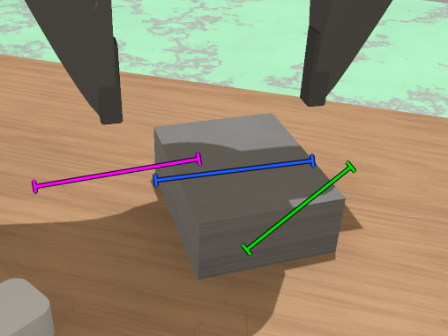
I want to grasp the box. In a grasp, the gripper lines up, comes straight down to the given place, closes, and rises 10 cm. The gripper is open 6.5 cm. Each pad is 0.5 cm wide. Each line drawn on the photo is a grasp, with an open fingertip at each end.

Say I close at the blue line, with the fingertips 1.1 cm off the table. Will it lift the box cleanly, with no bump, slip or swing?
Yes
